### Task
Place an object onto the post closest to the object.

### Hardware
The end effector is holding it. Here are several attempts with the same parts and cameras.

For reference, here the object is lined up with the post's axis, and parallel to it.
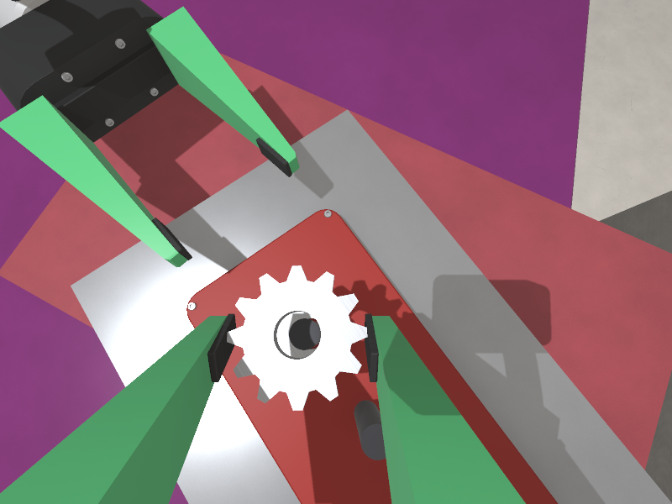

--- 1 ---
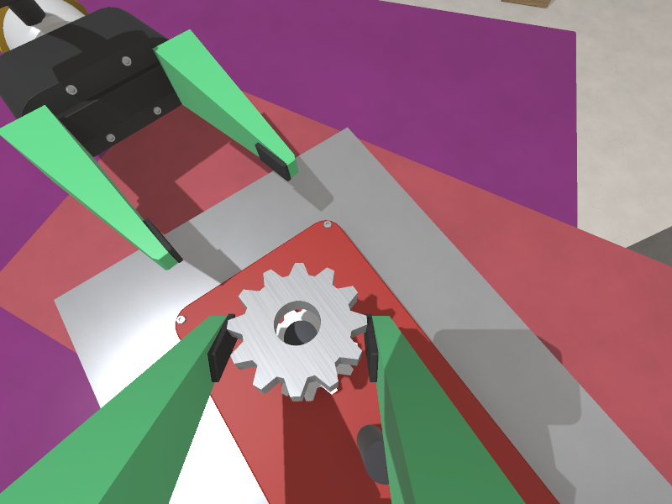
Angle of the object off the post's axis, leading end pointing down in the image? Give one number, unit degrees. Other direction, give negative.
+13
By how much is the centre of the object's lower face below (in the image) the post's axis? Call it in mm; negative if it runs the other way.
-1.6
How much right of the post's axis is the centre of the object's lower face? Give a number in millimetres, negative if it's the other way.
+0.1
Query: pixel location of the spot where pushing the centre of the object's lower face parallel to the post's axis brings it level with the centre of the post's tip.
(301, 333)

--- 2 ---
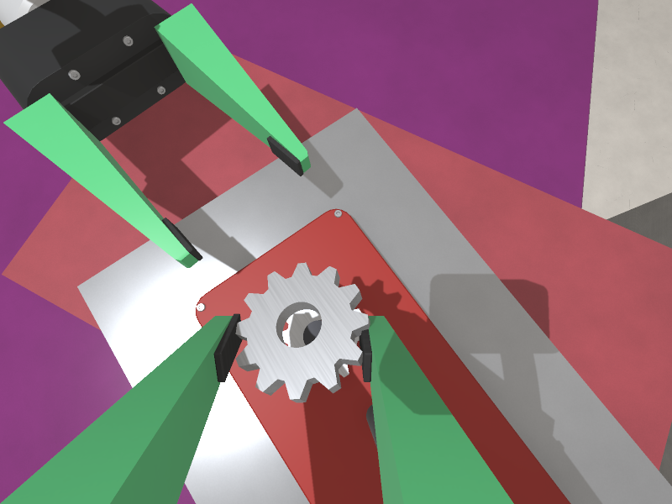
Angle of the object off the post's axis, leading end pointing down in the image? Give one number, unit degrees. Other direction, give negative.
+18
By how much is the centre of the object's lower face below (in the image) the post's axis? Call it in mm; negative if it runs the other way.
-2.1
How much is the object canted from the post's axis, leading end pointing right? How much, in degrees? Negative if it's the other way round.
+11
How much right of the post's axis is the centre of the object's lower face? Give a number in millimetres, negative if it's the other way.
-4.2
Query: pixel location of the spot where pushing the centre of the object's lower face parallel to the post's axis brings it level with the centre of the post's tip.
(308, 330)
